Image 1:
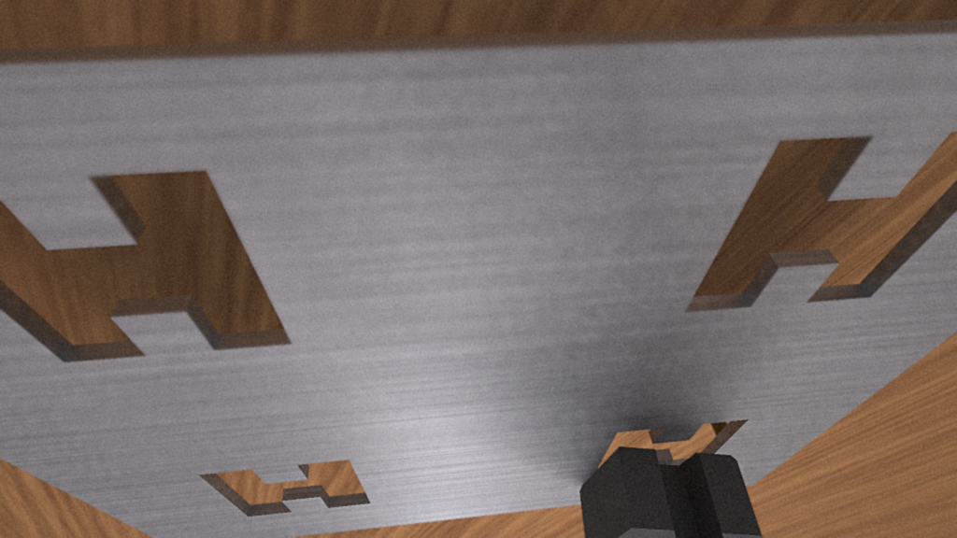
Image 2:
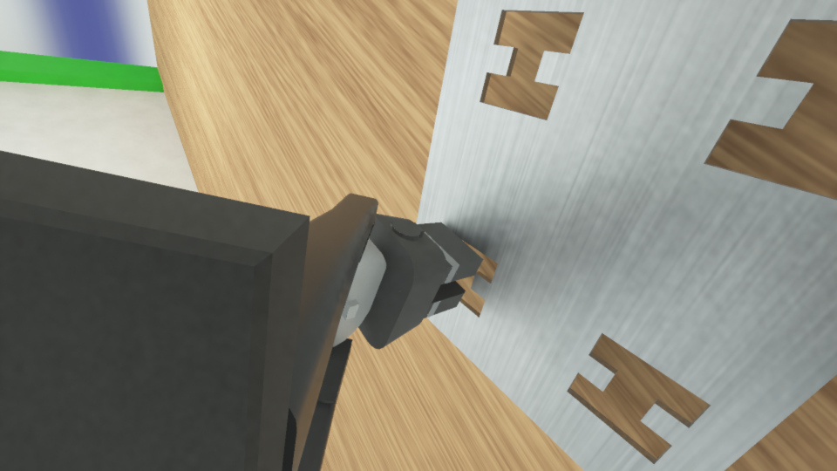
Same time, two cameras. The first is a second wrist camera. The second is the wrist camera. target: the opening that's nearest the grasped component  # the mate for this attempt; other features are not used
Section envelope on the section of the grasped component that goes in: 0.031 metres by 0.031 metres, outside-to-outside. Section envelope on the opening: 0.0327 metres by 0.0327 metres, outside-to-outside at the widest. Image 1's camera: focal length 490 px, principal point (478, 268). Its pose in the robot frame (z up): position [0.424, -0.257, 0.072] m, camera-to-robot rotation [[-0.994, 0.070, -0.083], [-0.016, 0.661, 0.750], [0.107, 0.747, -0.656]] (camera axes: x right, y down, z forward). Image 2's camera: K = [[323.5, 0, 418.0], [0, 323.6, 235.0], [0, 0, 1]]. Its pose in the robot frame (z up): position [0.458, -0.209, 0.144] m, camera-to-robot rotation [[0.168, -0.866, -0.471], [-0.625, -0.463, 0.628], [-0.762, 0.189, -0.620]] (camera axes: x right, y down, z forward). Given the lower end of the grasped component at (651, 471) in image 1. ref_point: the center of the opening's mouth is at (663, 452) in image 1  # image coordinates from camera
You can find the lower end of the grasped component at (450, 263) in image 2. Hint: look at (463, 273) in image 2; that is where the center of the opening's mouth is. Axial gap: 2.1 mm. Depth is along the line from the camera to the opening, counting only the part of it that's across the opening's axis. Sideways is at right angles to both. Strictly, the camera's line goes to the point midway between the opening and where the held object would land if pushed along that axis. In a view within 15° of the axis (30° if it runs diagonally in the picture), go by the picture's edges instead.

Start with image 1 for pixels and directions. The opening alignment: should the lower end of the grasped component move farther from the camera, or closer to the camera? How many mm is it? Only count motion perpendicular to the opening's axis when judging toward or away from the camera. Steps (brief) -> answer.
Image 1: tip at (651, 471), opening at (663, 452)
Image 2: tip at (450, 263), opening at (463, 273)
Let g be the gap along the axis, d the offset away from image 1's camera, and s the offset to the right in image 1
s ≈ -4.7 mm
In image 1 it looks 3.9 mm out along the axis: 0.95 g + 0.3 d = 3.9
In image 2 it looks -7.0 mm across the axis (down is positive): -0.44 d + 0.9 s = -7.0
Solving: g = 2.1 mm, d = 6.3 mm
So: Closer, 6.3 mm
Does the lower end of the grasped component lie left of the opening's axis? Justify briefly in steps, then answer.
Tip at (651, 471), opening at (663, 452)
Gap along the axis ≈ 2.1 mm
Pushed straight in, it lands at (648, 463)
Its miss has a component of 17.8 px left
Scale that way ≈ 3.81 px/mm
Offset = 17.8 / 3.81 = 4.7 mm
So: Yes
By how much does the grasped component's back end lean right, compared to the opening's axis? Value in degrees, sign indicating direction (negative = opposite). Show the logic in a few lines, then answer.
Tip at (651, 471)
10 mm back along its center line: (659, 510)
If it were straight, that would be at (664, 510)
The difference has a component of 4.4 px left
At about 3.96 px/mm, that's 4.4 / 3.96 = 1.1 mm
Its back end leans asin(1.1 / 10) = 6° that way, so its tip points right
So: -6
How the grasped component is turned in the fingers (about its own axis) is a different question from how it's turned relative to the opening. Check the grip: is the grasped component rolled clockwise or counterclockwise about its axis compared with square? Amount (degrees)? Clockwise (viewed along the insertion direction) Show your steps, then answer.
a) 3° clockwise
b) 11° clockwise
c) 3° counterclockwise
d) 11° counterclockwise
Across its tip, its midline runs from (599, 467) to (701, 474)
Square in the fingers, that would run from (596, 471) to (706, 471)
So it's rolled about 11° clockwise
So: b
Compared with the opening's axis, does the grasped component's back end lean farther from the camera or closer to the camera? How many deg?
Closer, 3°
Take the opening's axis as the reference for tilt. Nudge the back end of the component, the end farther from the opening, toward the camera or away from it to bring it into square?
Away from it
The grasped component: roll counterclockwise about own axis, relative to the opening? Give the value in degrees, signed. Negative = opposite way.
-8
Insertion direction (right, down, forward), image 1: [-0.11, -0.75, 0.66]
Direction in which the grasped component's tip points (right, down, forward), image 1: [0.01, -0.75, 0.66]
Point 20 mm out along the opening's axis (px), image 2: (434, 284)
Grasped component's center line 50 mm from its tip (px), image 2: (369, 281)
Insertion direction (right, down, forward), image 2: [0.76, -0.19, 0.62]
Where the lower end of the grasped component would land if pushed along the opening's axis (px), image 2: (453, 262)
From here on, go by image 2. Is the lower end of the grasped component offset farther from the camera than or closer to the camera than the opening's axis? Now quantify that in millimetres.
Farther, 3.9 mm
